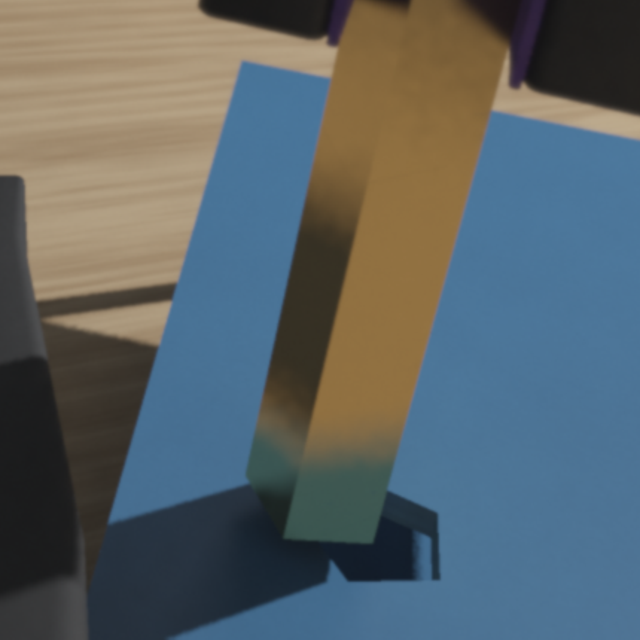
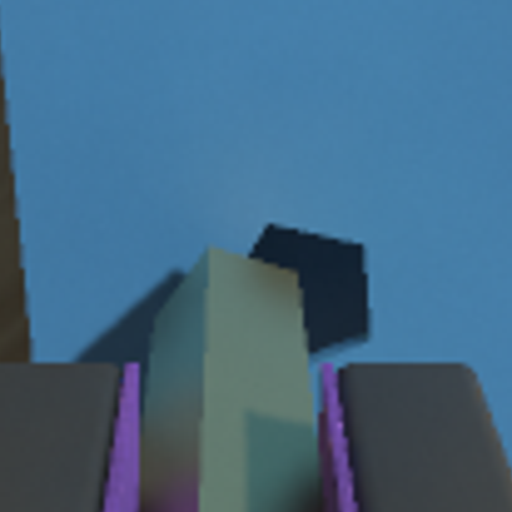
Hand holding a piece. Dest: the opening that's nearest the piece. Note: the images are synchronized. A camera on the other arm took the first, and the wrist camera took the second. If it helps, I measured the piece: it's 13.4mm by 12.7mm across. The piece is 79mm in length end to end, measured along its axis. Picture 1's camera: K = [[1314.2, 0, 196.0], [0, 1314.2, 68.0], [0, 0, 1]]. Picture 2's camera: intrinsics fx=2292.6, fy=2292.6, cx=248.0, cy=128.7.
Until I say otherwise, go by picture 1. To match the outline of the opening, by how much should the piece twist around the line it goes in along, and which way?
Anticlockwise, 4.9°.
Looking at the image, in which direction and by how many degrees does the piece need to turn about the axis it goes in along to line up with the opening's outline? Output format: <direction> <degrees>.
counterclockwise 4.9
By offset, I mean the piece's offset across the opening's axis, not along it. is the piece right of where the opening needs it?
no
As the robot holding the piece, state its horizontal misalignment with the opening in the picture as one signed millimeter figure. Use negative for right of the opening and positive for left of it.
+6.0 mm
